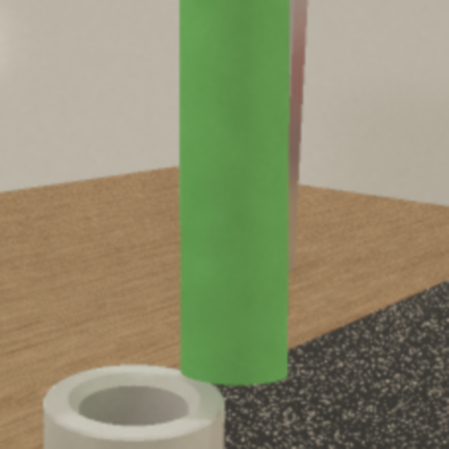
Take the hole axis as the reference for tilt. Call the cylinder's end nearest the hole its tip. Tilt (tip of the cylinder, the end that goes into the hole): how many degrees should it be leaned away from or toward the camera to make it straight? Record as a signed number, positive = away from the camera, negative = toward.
8°

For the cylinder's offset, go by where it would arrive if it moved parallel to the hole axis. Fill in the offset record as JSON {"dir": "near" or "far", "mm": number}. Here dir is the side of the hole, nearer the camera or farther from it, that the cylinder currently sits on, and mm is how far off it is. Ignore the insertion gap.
{"dir": "far", "mm": 1}

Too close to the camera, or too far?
Too far.

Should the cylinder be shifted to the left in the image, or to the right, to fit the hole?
It should be shifted to the left.
